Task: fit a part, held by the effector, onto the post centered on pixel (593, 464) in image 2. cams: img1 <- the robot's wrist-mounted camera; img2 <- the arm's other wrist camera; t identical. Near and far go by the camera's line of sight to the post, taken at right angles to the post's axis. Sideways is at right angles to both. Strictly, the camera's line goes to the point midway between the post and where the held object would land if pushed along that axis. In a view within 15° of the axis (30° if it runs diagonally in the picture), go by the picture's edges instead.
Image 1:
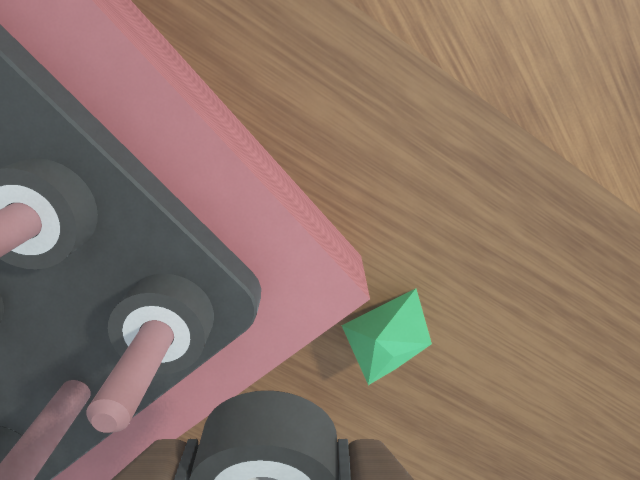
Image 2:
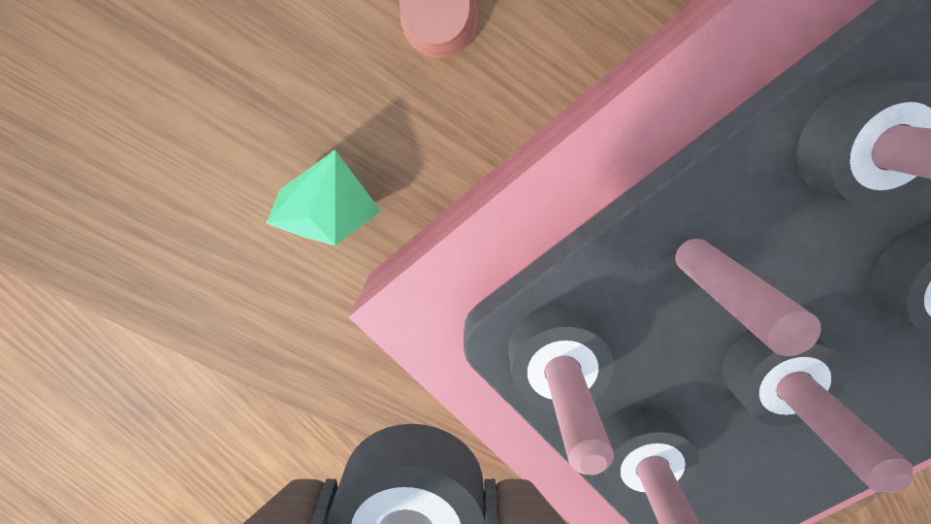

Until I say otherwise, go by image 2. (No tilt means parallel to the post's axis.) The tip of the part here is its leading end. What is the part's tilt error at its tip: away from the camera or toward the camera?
The tip is off by 6° away from the camera.

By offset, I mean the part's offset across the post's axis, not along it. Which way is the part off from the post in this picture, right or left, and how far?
Left, 36.1 mm

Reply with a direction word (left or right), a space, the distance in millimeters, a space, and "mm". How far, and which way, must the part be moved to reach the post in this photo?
right 36.1 mm
